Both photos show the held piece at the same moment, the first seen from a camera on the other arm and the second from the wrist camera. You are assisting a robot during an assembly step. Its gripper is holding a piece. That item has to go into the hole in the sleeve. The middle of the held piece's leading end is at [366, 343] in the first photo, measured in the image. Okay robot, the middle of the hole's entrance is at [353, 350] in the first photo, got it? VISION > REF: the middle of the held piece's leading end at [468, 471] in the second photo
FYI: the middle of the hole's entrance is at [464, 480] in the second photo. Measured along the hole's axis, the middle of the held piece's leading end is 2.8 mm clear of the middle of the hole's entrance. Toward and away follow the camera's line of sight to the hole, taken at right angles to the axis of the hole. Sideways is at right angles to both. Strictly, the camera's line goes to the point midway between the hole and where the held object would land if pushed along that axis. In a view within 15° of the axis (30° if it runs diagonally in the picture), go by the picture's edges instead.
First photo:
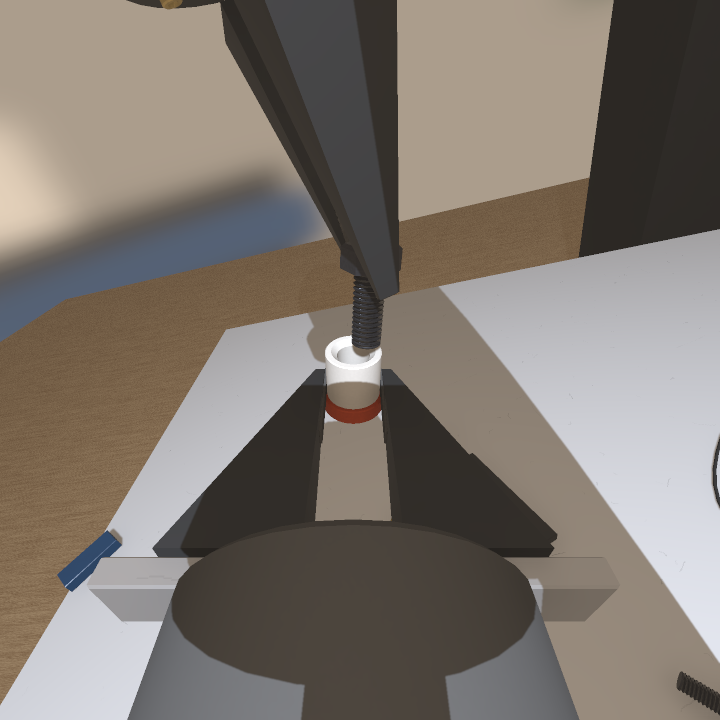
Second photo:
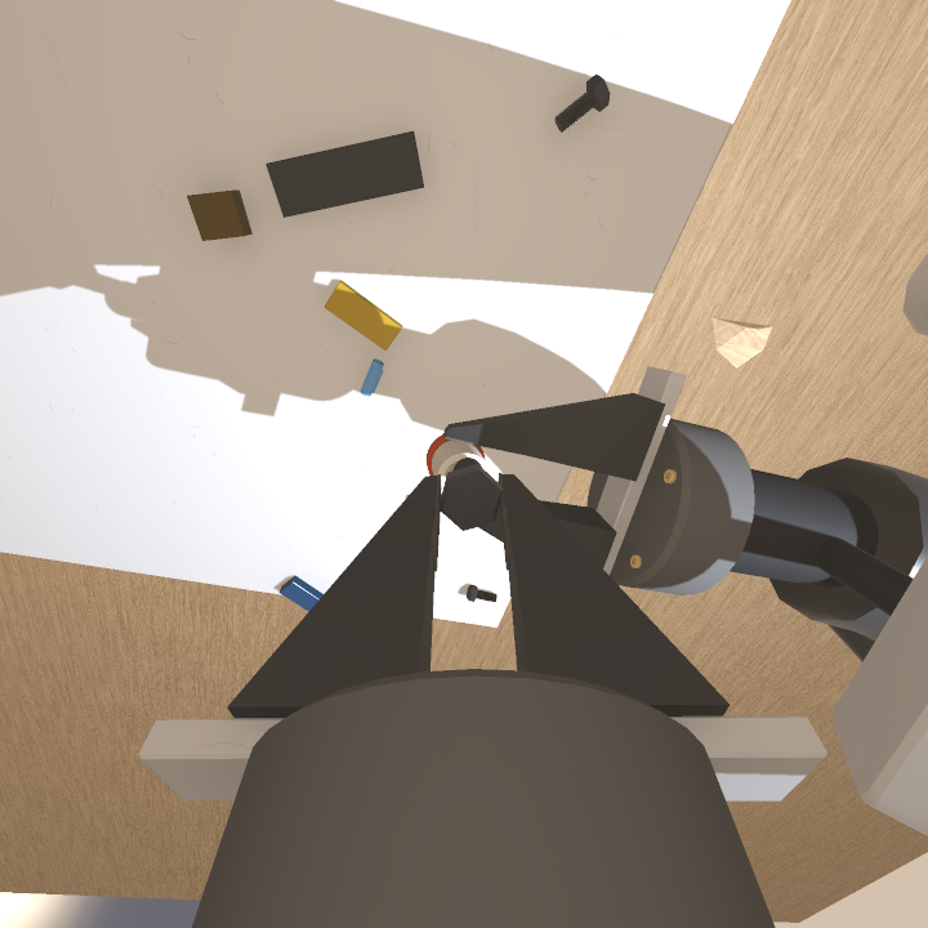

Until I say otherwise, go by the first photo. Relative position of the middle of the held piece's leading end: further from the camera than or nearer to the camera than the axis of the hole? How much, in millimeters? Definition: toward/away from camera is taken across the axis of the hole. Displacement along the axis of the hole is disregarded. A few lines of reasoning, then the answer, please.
The first photo: leading end at [366, 343], hole at [353, 350]
The second photo: leading end at [468, 471], hole at [464, 480]
Let g be the gap along the axis, d the offset away from the first photo's camera, and s the offset to the right in the first photo
s ≈ 4.2 mm
In the first photo it looks 2.5 mm out along the axis: 0.81 g + 0.58 d - 0.01 s = 2.5
In the second photo it looks -2.1 mm out along the axis: 0.38 g - 0.58 d - 0.72 s = -2.1
Solving: g = 2.9 mm, d = 0.3 mm
Answer: 0.3 mm further

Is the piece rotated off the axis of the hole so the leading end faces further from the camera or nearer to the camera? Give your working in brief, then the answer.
If it were straight, the piece would be seen about 55° from end-on
It's seen about 65° from end-on
Its rear end leans 65 - 55 = 10° further from the camera, so its leading end points nearer to the camera
Answer: nearer
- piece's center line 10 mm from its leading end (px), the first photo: [367, 314]
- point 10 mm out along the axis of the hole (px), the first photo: [353, 325]
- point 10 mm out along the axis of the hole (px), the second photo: [469, 490]
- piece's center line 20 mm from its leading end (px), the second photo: [469, 489]
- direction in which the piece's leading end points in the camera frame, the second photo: [0.00, -0.27, 0.96]
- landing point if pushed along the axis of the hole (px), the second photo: [466, 468]
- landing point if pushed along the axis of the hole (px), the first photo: [365, 350]

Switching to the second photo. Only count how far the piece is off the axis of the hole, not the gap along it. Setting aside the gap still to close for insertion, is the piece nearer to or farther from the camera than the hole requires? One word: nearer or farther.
nearer

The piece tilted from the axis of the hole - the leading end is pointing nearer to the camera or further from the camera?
further
